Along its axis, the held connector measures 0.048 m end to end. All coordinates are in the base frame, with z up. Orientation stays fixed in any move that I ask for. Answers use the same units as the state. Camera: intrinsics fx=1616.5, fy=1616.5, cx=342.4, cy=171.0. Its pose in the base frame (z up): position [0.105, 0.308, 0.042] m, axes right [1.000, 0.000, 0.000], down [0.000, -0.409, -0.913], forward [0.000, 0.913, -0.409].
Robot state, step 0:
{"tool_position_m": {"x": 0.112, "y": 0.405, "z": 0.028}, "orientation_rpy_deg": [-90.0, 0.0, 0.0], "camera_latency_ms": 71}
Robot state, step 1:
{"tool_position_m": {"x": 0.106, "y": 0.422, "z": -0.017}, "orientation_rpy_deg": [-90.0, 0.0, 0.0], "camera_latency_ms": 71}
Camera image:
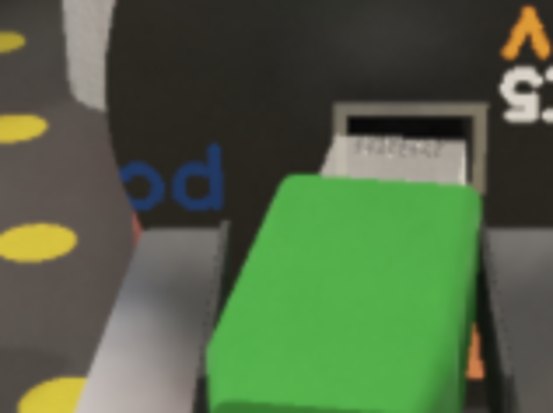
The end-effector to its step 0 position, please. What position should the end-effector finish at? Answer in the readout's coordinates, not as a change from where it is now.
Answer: {"x": 0.112, "y": 0.405, "z": 0.028}
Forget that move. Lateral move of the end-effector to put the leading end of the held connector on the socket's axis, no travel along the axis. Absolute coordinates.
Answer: {"x": 0.107, "y": 0.422, "z": -0.019}
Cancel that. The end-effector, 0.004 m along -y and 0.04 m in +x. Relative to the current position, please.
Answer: {"x": 0.040, "y": -0.004, "z": 0.000}
